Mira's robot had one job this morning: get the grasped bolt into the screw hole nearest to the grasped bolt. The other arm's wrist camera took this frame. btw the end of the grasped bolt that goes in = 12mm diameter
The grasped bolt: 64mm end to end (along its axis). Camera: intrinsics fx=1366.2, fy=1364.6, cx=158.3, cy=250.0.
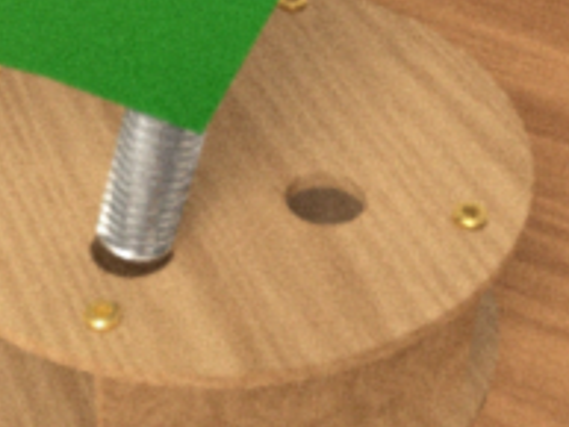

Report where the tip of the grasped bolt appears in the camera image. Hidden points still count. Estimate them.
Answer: [134, 234]
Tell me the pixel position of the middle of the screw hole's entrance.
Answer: [132, 248]
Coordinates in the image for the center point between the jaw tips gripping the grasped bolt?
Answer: [253, 3]
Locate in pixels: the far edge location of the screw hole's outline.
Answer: [131, 220]
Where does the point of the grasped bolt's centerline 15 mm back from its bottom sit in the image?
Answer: [155, 158]
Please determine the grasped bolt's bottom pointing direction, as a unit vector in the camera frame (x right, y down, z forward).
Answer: [-0.21, 0.71, 0.67]
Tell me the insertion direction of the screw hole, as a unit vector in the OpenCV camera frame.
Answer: [0.02, 0.74, 0.67]
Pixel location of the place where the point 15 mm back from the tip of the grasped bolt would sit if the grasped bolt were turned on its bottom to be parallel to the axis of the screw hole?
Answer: [131, 155]
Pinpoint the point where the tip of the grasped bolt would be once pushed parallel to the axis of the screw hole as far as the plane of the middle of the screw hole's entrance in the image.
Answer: [135, 248]
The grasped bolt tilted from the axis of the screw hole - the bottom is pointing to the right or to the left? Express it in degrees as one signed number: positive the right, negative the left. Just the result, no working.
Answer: -13
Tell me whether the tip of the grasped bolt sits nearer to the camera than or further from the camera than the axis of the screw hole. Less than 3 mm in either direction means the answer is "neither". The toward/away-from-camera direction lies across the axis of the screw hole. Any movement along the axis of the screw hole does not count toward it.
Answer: neither
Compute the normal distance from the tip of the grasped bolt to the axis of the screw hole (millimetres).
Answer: 0.4
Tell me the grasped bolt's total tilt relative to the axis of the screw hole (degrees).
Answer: 13
